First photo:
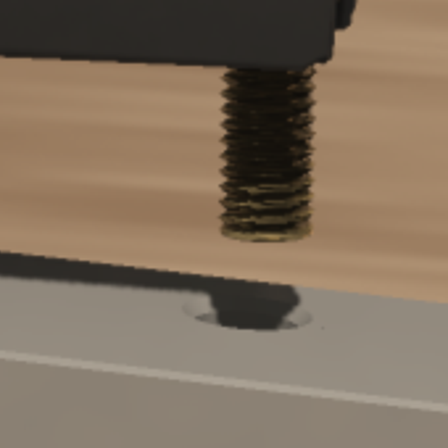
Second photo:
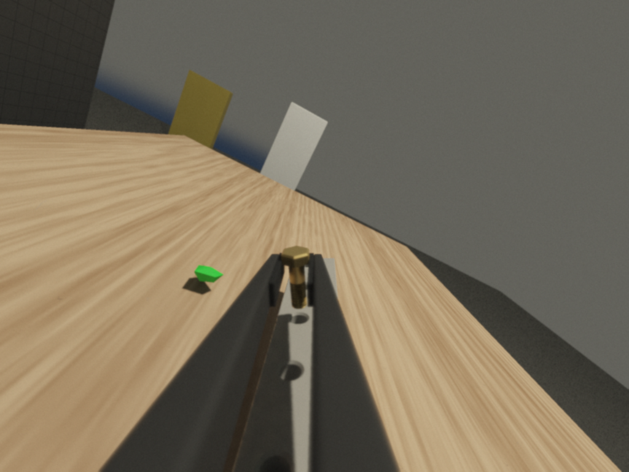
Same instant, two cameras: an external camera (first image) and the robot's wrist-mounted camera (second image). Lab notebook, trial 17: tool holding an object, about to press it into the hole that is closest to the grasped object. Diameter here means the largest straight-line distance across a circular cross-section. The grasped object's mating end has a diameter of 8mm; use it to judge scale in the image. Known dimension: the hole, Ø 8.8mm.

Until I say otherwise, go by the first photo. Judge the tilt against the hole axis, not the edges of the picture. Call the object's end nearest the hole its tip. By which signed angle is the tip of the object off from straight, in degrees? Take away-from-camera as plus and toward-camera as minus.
-3°
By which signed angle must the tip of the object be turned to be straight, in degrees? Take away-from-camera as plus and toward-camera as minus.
+3°
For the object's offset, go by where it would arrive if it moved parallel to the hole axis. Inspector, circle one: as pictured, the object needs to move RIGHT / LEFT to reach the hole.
Left
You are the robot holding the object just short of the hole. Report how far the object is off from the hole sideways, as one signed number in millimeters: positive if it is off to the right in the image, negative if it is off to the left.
+1 mm
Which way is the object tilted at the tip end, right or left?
Right
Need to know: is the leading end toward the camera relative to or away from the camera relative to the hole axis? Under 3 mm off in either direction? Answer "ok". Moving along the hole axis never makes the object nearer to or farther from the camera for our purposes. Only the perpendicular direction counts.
ok
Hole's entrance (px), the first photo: (247, 312)
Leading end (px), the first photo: (266, 234)
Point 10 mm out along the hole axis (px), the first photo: (257, 194)
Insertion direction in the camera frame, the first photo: [-0.08, 0.95, 0.32]
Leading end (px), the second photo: (299, 304)
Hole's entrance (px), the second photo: (298, 317)
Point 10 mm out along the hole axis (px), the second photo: (298, 300)
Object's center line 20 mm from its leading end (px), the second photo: (296, 269)
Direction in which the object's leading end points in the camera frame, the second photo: [0.04, 0.93, 0.36]
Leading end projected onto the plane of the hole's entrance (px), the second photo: (299, 316)
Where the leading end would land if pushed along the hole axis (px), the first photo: (259, 315)
